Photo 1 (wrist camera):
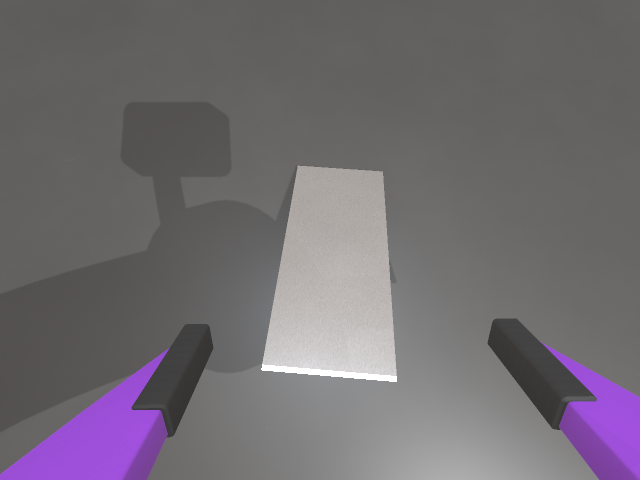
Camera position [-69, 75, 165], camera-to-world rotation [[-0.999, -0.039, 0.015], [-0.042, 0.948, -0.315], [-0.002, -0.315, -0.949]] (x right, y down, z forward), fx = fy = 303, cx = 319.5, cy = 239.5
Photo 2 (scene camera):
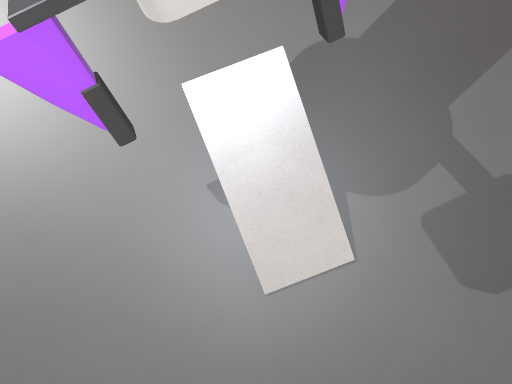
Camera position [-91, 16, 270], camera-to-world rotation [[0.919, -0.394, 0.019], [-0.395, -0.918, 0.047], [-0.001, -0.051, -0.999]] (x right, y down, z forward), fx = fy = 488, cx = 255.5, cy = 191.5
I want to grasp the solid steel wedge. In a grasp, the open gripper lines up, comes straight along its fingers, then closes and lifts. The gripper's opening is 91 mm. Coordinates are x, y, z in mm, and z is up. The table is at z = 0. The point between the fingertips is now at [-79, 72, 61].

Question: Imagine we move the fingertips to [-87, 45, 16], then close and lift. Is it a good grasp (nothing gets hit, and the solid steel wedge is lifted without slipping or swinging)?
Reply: Yes

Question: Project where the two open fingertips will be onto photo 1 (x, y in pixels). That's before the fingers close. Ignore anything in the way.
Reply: [267, 280] and [450, 277]

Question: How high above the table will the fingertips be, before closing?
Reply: 16 mm

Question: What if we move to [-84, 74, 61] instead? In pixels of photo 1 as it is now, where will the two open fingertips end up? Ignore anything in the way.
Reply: [228, 344] and [507, 339]

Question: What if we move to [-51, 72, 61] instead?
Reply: [127, 332] and [404, 327]

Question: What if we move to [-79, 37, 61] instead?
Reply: [227, 234] and [476, 230]

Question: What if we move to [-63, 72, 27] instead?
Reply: [202, 335] and [411, 332]
